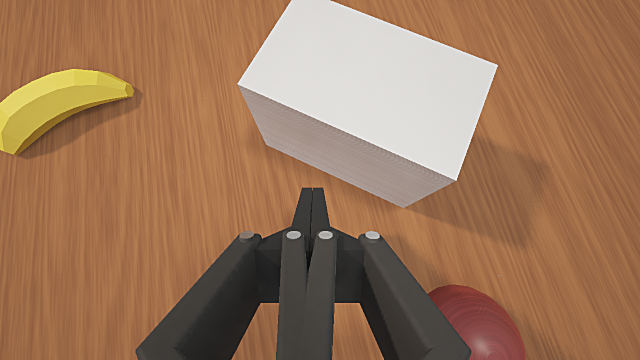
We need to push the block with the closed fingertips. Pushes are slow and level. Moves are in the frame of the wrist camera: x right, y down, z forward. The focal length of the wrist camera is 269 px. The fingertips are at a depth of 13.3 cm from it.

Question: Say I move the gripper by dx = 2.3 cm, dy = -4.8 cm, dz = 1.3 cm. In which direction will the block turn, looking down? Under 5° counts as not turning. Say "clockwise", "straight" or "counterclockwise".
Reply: straight
